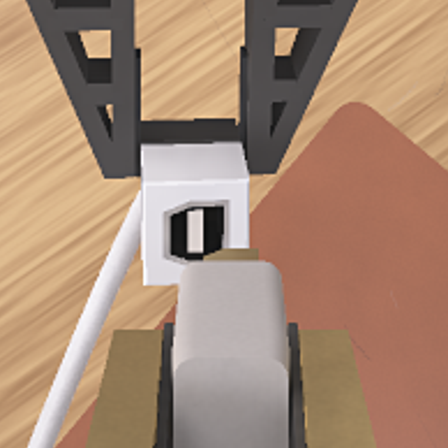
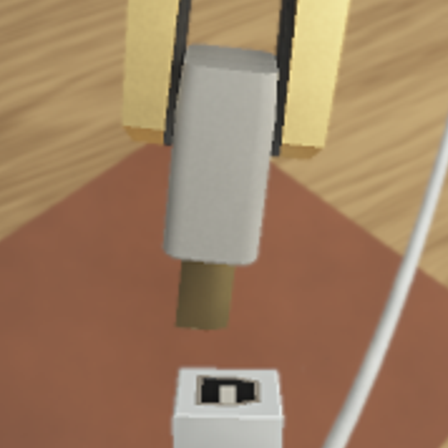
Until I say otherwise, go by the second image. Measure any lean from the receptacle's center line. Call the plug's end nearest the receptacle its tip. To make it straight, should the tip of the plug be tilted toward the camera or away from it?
The tip should be tilted 9° toward the camera.
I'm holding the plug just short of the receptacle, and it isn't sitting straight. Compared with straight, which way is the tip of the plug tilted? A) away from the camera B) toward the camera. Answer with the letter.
A
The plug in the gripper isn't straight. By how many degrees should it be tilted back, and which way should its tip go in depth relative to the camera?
9°, tip toward the camera
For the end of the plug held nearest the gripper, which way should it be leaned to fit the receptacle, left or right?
left
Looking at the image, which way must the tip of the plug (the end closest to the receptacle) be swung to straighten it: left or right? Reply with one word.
right
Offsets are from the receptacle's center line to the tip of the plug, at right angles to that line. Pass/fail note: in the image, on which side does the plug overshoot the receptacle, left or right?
Left
